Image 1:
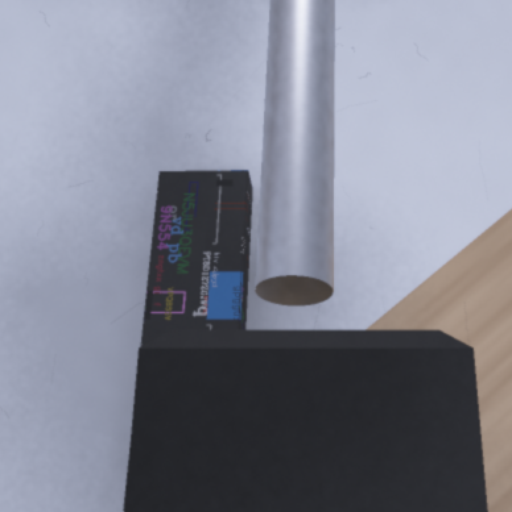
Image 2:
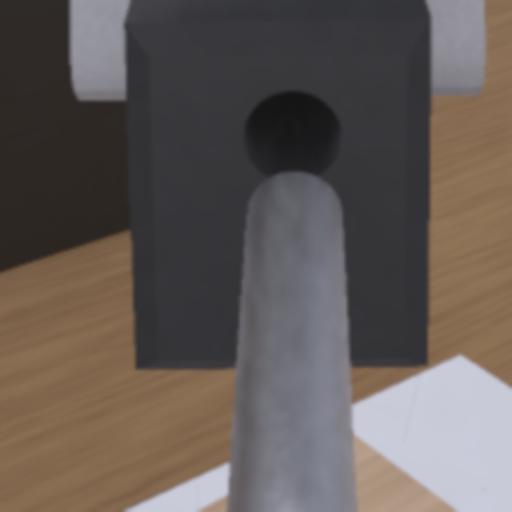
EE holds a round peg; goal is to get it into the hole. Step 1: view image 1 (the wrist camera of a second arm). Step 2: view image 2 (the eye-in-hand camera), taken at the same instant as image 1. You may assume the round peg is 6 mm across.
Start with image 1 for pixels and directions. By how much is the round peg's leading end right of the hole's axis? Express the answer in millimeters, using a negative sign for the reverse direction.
0.0

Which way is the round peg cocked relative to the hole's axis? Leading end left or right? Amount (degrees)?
Left, 1°

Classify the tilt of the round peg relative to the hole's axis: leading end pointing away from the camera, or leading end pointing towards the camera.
Towards

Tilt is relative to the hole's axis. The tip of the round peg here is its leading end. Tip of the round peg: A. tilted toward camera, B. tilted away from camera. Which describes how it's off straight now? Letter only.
A

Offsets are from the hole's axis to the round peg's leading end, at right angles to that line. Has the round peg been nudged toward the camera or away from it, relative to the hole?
Away from it
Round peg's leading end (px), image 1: [294, 291]
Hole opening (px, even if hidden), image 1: [293, 355]
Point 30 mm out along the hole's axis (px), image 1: [295, 15]
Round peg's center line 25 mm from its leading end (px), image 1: [301, 34]
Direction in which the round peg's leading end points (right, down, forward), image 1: [-0.02, 0.89, -0.46]
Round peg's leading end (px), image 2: [294, 215]
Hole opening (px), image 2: [292, 137]
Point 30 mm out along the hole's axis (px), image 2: [301, 402]
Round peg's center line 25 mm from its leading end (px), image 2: [292, 483]
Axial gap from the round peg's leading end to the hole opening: 5.8 mm
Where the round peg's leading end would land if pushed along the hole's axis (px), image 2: [293, 174]
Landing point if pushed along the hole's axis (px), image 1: [293, 365]

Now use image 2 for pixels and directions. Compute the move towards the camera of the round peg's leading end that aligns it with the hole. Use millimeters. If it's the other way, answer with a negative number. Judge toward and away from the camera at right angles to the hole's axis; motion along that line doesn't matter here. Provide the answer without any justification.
2.7

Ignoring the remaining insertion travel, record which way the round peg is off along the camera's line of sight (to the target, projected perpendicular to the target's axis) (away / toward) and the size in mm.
Away, 2.7 mm
